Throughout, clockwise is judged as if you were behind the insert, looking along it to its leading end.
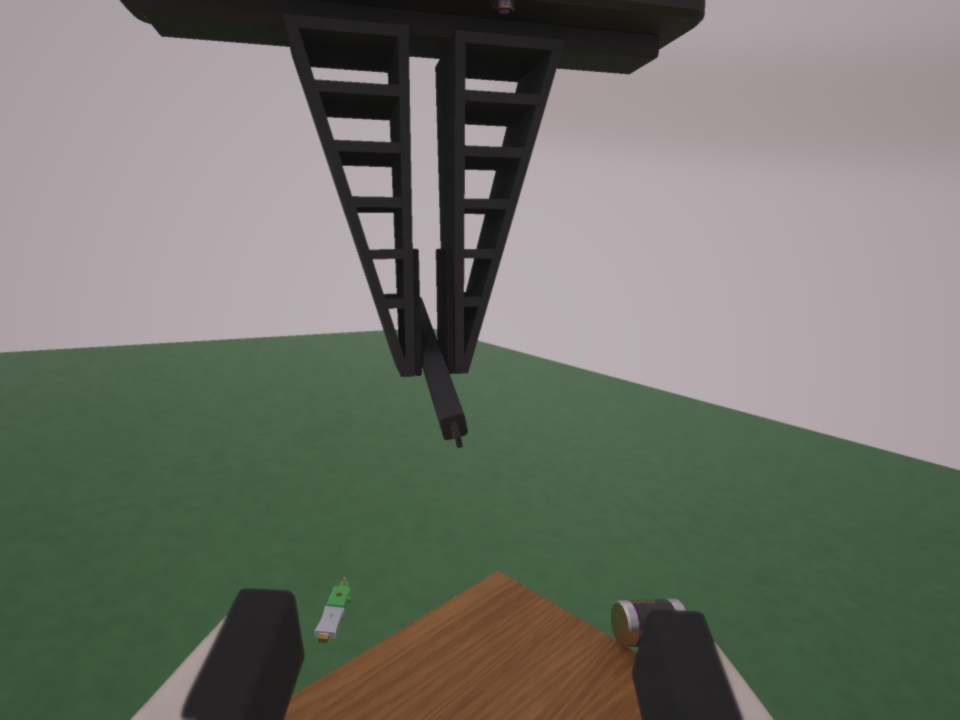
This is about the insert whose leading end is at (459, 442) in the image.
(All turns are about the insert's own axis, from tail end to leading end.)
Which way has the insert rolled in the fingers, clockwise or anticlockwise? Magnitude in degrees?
13 degrees clockwise

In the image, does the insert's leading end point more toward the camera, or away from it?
toward
